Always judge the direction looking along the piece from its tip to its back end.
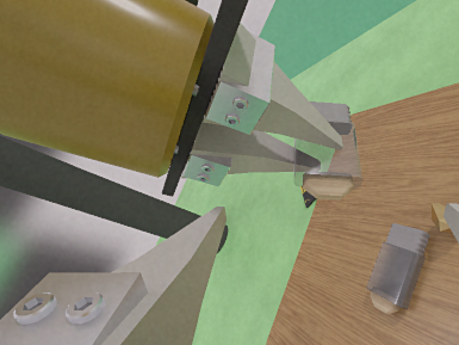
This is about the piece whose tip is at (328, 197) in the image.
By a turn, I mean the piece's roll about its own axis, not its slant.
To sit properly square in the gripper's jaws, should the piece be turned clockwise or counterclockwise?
Clockwise
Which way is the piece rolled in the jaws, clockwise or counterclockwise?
Counterclockwise
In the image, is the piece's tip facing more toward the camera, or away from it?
Toward
